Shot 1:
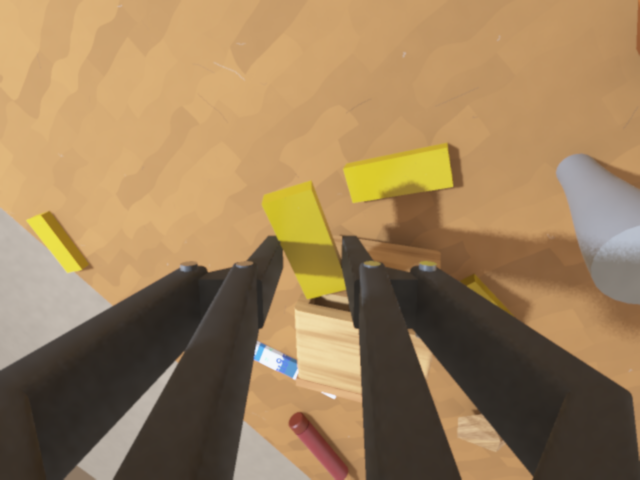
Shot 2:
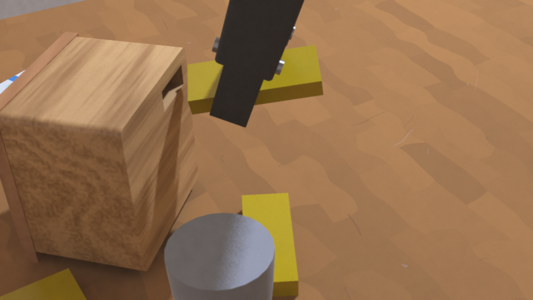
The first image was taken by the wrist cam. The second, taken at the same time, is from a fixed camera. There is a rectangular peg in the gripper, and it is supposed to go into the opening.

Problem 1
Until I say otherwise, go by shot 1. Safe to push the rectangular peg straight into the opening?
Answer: Not yet. Tilt the rectangular peg's rear end 18° to the right and 3° further from the camera, pivoting on its tip. Roll it 16° clockwise, as seen from its rear end. Move the rectangular peg 2.6 mm to the right and 2.6 mm nearer to the camera. Then guide it straight in.
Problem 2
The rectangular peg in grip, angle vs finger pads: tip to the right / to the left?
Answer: Right
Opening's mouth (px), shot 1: [333, 301]
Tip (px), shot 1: [327, 288]
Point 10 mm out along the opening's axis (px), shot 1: [333, 283]
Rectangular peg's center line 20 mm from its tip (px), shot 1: [312, 253]
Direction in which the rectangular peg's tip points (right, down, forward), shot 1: [0.31, 0.78, 0.54]
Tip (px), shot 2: [189, 89]
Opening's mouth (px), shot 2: [173, 87]
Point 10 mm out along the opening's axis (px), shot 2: [198, 90]
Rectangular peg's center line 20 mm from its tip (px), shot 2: [241, 81]
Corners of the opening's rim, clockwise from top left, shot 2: [181, 64], [183, 84], [164, 112], [161, 91]
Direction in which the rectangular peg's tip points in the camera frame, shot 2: [-0.99, 0.15, 0.06]
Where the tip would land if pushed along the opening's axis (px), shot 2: [176, 87]
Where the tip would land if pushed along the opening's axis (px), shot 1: [327, 297]
